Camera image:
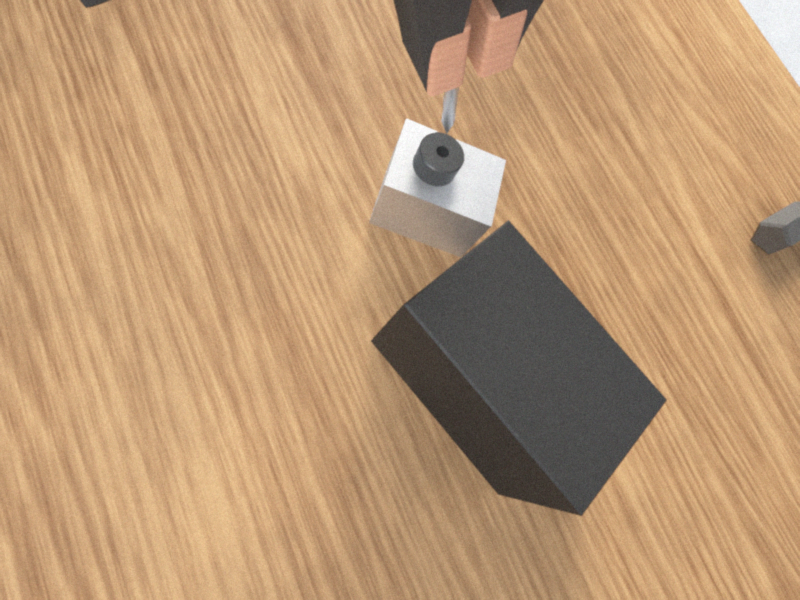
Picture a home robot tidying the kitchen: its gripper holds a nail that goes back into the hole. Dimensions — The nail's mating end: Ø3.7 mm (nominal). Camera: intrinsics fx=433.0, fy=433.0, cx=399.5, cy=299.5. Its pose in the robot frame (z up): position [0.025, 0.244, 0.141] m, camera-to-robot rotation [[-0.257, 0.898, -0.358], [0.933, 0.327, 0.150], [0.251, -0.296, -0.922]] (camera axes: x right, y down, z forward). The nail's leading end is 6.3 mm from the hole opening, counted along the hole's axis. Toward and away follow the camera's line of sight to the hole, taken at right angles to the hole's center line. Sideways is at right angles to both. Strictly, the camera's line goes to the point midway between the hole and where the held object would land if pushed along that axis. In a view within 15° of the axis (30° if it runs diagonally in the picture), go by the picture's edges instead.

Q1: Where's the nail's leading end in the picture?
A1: [446, 132]
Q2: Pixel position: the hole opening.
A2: [442, 151]
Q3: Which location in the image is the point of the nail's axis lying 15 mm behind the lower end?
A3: [450, 98]
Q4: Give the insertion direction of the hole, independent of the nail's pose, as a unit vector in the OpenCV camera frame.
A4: [-0.25, 0.30, 0.92]
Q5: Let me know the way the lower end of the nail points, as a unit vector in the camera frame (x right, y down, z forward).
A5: [0.04, 0.23, 0.97]
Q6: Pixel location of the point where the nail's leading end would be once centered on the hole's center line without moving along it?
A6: [450, 138]
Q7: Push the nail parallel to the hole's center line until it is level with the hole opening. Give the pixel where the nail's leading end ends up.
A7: [439, 145]
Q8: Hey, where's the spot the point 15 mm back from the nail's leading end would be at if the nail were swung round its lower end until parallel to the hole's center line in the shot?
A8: [466, 95]
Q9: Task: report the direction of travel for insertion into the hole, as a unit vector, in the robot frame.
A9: [0.00, 0.00, -1.00]
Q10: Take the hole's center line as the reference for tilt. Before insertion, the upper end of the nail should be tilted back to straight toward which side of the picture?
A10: Right
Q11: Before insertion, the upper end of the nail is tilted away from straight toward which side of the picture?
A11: Left
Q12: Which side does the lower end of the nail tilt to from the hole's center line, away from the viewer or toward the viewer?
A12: Away
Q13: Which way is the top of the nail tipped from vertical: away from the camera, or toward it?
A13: toward
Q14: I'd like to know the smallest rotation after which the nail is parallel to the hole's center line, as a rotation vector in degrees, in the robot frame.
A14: [-15, -9, 0]
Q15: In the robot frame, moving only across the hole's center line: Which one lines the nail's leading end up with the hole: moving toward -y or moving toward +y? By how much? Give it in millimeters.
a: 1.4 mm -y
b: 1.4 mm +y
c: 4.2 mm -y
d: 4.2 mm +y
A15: b
